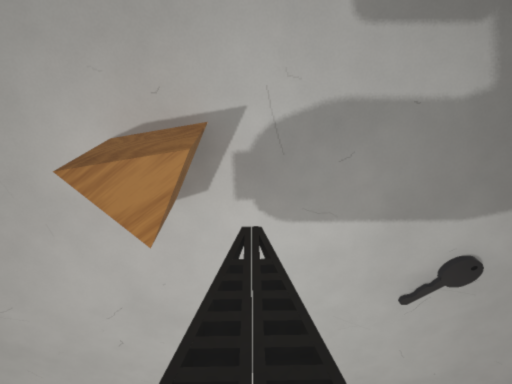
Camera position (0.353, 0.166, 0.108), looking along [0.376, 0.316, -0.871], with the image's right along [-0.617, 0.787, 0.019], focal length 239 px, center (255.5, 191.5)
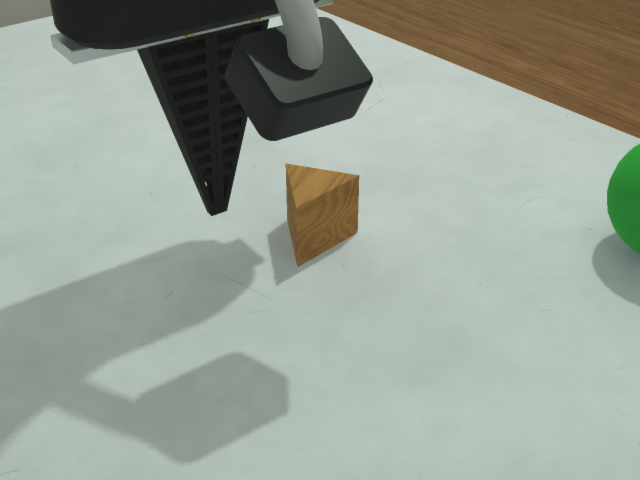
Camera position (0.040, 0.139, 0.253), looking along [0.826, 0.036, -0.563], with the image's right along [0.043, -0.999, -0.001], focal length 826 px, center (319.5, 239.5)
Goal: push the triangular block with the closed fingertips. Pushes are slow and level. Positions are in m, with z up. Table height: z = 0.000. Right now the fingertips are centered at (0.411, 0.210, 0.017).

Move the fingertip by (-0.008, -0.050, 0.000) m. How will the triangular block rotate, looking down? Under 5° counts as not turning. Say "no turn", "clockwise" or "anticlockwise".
anticlockwise

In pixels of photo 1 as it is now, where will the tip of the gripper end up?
(165, 158)

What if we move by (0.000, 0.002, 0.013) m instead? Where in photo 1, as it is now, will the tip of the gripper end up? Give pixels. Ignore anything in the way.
(255, 250)

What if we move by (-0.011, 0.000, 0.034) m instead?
(271, 274)

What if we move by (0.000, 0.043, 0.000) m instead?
(314, 268)

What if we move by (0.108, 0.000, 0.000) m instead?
(150, 334)

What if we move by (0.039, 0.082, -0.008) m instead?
(311, 316)

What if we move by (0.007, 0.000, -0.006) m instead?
(243, 232)
